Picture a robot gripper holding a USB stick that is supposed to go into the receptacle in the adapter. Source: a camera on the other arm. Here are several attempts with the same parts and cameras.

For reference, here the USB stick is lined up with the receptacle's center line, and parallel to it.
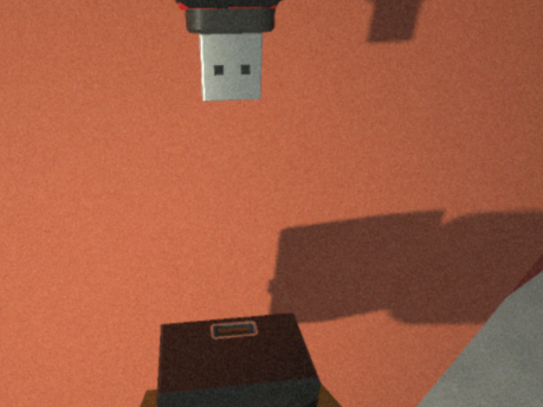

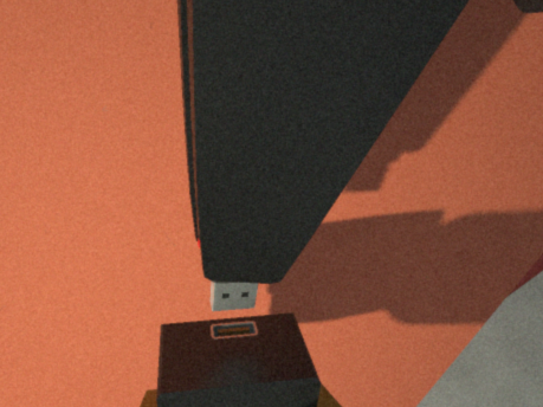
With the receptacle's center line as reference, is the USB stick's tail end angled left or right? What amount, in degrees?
4.9 degrees right

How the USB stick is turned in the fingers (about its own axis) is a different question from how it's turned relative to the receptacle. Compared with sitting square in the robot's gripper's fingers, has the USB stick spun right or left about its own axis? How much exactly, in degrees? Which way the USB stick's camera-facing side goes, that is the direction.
0.2 degrees right

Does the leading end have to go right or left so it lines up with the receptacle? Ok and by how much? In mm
0 mm

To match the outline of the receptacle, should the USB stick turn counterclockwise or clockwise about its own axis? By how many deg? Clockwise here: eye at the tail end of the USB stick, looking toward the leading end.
4.1 degrees clockwise

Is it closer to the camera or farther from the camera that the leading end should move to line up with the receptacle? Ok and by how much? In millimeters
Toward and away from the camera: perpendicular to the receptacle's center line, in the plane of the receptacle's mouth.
3 mm farther

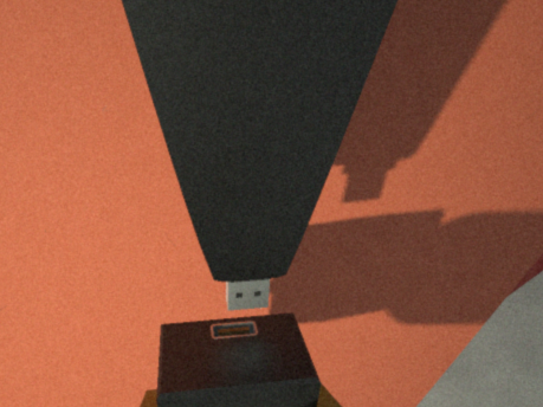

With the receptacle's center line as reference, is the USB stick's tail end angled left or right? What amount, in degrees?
0.3 degrees right

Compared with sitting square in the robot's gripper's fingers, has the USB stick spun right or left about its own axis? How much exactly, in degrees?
0.0 degrees

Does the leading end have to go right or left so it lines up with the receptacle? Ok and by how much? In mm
4 mm left

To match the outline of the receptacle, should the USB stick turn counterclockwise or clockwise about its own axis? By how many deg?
0.0 degrees

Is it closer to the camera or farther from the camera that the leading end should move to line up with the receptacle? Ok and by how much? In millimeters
3 mm closer

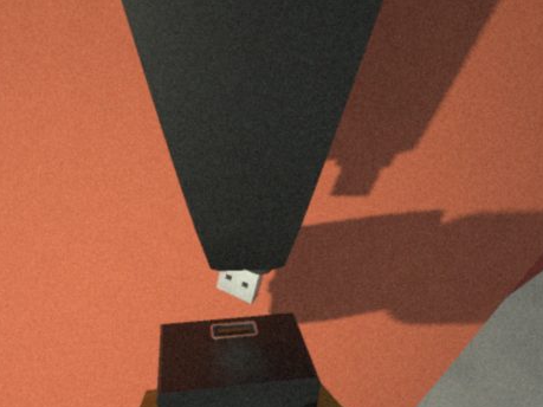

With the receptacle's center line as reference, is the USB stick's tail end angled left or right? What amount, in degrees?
10.6 degrees right

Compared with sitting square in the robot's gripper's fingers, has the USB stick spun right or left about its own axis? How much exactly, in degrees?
29.7 degrees left

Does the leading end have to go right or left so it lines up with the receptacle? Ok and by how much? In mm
1 mm left

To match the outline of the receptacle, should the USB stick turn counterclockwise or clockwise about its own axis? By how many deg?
34.2 degrees counterclockwise

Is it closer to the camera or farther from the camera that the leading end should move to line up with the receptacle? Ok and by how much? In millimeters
5 mm closer

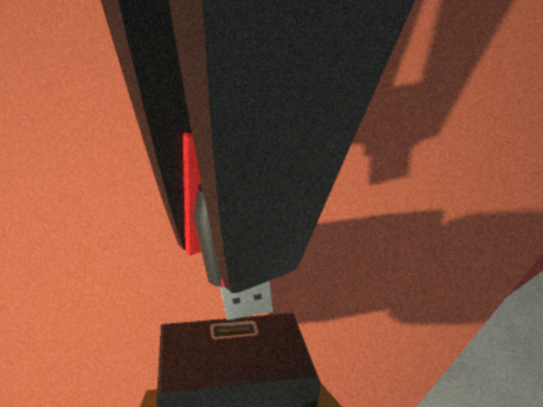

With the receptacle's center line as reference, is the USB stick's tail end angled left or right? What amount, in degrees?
8.3 degrees left

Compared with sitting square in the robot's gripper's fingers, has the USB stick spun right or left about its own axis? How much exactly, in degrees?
29.2 degrees left

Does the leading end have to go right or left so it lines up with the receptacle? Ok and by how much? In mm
4 mm left

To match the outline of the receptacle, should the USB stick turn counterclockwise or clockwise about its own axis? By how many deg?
1.6 degrees counterclockwise

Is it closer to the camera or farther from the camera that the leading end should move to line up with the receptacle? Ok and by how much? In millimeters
10 mm farther

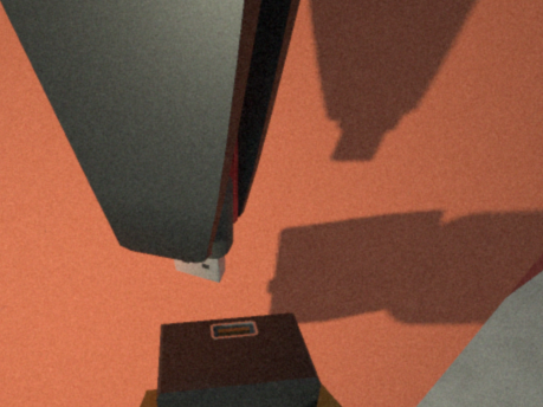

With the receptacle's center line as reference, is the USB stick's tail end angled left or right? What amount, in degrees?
1.2 degrees left

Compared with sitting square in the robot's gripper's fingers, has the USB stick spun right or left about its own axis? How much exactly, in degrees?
1.2 degrees right

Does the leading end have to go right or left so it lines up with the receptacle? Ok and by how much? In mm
8 mm right

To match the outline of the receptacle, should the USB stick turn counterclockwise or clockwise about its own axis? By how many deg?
26.8 degrees counterclockwise

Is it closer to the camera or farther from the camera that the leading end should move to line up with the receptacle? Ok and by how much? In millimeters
5 mm farther
